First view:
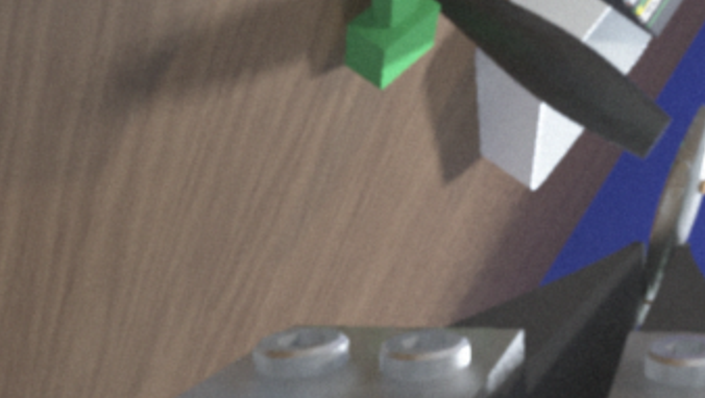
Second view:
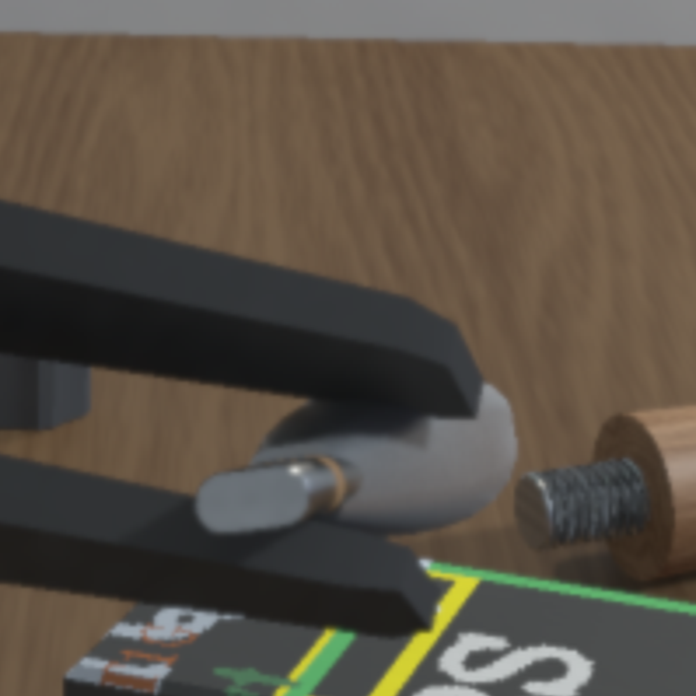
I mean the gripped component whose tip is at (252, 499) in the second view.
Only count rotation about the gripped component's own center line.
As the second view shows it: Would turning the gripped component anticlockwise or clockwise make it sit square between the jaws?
Clockwise
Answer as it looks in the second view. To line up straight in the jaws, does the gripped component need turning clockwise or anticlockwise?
Clockwise
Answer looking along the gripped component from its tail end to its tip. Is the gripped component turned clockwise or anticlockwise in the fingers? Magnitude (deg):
17.3° clockwise
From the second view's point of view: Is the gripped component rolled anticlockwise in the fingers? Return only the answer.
Yes
